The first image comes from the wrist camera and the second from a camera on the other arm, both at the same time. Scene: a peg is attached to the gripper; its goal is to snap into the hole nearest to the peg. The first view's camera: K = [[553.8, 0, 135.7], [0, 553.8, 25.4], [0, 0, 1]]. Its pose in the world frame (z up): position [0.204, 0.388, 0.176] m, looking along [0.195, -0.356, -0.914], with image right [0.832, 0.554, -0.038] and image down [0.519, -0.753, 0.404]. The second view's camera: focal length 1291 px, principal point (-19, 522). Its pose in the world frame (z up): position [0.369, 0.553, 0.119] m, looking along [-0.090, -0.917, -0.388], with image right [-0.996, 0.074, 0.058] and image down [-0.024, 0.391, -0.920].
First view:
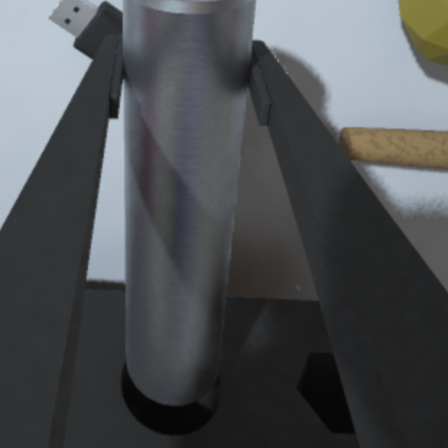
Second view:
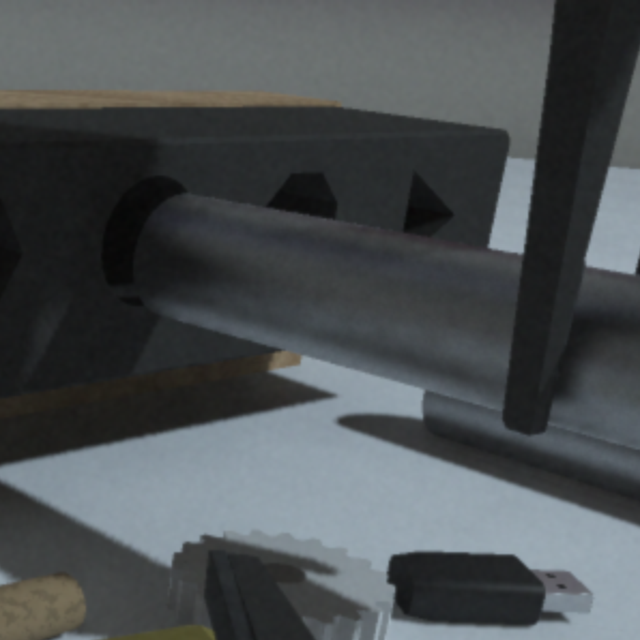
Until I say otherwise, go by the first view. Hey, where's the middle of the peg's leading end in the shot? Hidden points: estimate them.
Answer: (172, 360)
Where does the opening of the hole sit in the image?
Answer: (170, 381)
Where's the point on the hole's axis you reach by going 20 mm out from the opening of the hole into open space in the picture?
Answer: (174, 337)
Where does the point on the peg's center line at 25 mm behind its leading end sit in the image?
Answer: (174, 303)
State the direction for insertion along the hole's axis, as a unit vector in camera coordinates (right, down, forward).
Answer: [-0.02, 0.91, 0.41]
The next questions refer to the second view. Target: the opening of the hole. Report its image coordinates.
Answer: (150, 242)
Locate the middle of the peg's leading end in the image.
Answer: (172, 254)
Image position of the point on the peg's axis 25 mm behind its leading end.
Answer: (254, 273)
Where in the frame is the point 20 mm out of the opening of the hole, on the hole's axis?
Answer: (212, 258)
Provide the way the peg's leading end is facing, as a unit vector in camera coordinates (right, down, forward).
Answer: [-0.61, -0.32, 0.72]
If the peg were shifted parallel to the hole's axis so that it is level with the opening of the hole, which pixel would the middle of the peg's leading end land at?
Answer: (149, 248)
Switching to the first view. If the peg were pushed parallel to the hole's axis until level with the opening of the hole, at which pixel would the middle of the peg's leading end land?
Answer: (171, 377)
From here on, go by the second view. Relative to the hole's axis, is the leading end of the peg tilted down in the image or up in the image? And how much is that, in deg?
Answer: Down, 2 degrees
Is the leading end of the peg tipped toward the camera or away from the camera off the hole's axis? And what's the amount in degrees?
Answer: Toward, 1 degree
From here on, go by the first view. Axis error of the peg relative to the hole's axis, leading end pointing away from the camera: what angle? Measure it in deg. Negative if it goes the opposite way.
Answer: +1
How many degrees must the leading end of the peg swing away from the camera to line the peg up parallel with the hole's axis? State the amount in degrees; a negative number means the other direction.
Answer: -1
